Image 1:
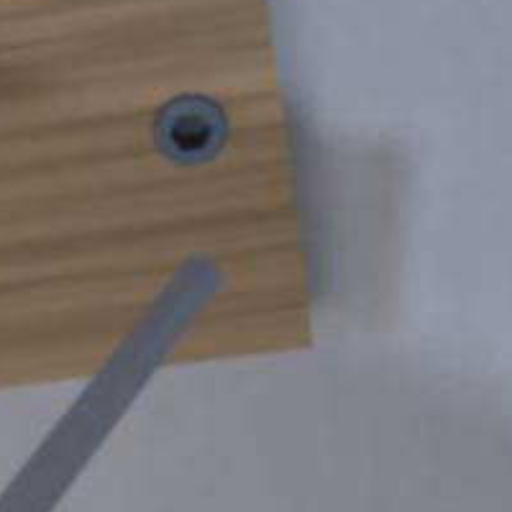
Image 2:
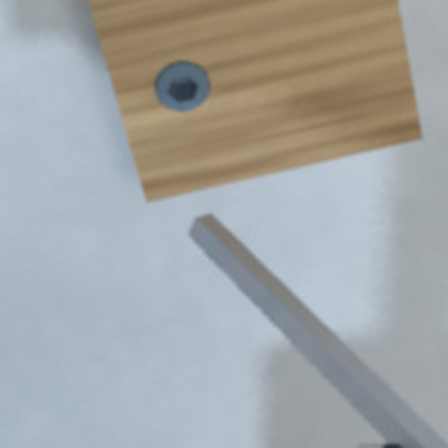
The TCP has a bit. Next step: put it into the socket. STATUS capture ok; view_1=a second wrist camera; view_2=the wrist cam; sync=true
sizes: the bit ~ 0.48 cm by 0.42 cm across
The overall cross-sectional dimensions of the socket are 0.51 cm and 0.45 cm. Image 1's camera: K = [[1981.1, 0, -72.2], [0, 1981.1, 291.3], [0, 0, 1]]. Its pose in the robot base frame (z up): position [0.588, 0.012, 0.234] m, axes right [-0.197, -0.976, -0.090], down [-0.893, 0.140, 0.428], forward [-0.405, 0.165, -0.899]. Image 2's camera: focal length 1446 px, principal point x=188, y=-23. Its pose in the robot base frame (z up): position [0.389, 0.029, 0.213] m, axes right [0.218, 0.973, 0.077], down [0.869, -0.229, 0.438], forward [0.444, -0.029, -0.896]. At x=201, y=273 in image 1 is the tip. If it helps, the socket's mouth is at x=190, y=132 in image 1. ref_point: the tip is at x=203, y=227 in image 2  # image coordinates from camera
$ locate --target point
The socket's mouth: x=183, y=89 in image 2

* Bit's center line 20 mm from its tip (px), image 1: x=125, y=372
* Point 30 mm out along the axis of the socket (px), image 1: x=199, y=236
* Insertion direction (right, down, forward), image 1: [0.09, -0.43, 0.90]
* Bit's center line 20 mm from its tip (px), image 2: x=276, y=301
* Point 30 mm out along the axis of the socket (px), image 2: x=198, y=198
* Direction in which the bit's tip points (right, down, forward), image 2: [-0.44, -0.31, 0.84]
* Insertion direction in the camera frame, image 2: [-0.08, -0.44, 0.90]
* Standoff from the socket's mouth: 37.7 mm
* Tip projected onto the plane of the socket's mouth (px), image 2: x=182, y=85
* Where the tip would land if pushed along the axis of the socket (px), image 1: x=190, y=138
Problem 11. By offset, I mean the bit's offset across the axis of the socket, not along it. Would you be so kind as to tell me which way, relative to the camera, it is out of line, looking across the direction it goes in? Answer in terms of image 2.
Toward the camera
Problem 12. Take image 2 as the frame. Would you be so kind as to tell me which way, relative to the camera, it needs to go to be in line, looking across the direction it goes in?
Away from the camera
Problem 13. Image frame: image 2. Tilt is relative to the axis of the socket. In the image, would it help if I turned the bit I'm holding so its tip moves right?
Yes
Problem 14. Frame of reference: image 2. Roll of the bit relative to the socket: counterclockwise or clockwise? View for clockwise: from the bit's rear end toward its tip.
Clockwise
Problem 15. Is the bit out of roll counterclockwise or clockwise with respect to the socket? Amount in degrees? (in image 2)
11.3 degrees clockwise
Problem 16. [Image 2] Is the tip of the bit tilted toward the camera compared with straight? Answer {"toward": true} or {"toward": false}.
{"toward": false}
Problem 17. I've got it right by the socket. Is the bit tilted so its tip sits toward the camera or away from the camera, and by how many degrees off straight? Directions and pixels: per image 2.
Tip away from the camera, 3.2°
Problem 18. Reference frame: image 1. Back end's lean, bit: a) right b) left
b
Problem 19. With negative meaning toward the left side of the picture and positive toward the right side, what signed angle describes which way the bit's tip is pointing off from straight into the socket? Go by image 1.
+22.4°
